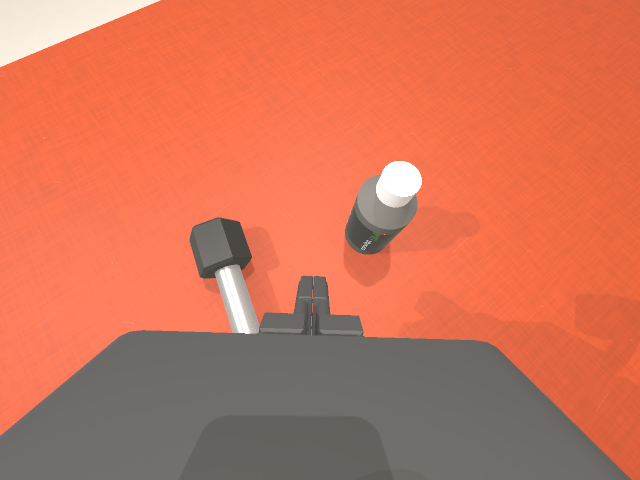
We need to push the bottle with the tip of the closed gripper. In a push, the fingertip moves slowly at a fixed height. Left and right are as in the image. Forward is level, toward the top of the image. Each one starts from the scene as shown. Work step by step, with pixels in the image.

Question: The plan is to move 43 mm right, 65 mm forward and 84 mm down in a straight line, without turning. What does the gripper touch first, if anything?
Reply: Path of the gripper's tip: (312, 292) to (357, 232)
Height above the table: 127 mm to 43 mm
After 97 mm, a finger hits the bottle at (361, 228).
Answer: The bottle

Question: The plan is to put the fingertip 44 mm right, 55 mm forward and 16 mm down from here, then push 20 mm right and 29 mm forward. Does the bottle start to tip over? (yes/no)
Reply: Center of mass: (377, 216)
Path: (376, 215) to (401, 179)
The push is 111 mm up, and the edge of the base is 25 mm past the center of mass.
Tipping takes table friction over about 0.2, and most tables have more.
Answer: yes

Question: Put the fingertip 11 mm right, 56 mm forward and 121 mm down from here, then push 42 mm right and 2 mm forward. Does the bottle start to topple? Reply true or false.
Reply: Center of mass: (377, 216)
Path: (322, 251) to (361, 249)
The push is 6 mm up, and the edge of the base is 25 mm past the center of mass.
Tipping takes table friction over about 4.2, and most tables have less.
Answer: false

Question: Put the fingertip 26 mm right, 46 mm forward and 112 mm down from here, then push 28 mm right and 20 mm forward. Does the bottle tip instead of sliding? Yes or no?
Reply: Center of mass: (377, 216)
Path: (337, 258) to (363, 240)
The push is 15 mm up, and the edge of the base is 25 mm past the center of mass.
Tipping takes table friction over about 1.7, and most tables have less.
Answer: No
